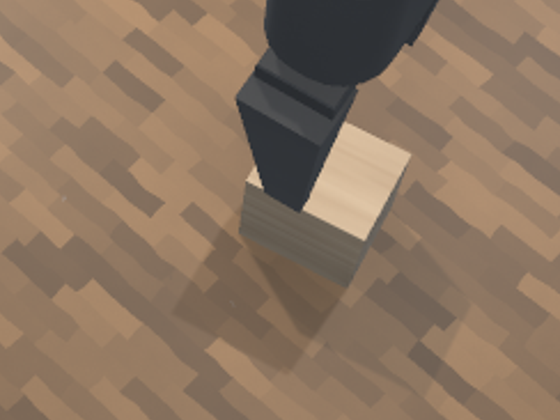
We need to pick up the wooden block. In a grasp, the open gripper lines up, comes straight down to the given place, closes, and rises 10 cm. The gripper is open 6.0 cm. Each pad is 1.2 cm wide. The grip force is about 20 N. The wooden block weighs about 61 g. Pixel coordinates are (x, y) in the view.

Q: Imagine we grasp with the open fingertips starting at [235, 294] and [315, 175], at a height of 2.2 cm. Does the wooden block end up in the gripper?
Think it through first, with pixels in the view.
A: Way in: a finger hits the wooden block at [337, 148].
Answer: No
